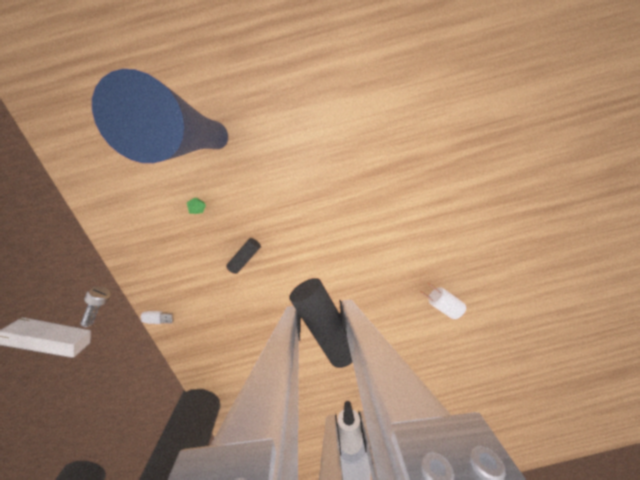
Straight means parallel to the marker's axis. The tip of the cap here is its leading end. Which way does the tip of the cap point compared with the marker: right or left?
Right
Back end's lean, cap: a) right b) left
b
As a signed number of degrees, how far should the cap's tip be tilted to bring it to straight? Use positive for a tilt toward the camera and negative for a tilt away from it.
+2°
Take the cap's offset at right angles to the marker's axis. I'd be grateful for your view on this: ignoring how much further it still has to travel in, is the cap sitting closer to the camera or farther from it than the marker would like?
farther
